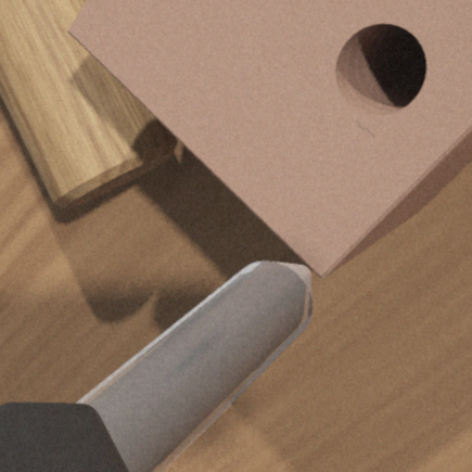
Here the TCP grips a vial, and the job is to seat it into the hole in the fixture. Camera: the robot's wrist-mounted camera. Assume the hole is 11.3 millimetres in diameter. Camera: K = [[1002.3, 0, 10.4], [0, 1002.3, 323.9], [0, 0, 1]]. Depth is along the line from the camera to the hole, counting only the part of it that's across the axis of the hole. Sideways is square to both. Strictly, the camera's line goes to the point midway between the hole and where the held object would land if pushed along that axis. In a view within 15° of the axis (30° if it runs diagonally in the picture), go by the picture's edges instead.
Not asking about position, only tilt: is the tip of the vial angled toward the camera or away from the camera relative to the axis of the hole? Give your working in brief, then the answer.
Tip at (301, 274)
30 mm back along its center line: (193, 371)
If it were straight, that would be at (195, 344)
The difference has a component of 14.8 px away from the camera
At about 7.88 px/mm, that's 14.8 / 7.88 = 1.9 mm
Its back end leans asin(1.9 / 30) = 4° that way, so its tip points toward the camera
So: toward
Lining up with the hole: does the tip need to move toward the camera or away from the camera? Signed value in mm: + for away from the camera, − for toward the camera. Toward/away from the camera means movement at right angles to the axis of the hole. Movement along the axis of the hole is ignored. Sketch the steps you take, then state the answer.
Tip at (301, 274), hole at (379, 70)
Gap along the axis ≈ 9.3 mm
Pushed straight in, it lands at (326, 257)
Its miss has a component of 131.6 px away from the camera
Scale that way ≈ 7.61 px/mm
Offset = 131.6 / 7.61 = 17.3 mm
So: -17.3
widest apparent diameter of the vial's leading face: 21 px
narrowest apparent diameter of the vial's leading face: 18 px
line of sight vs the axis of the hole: 18 deg
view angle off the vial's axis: 31 deg
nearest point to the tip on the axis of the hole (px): (355, 77)
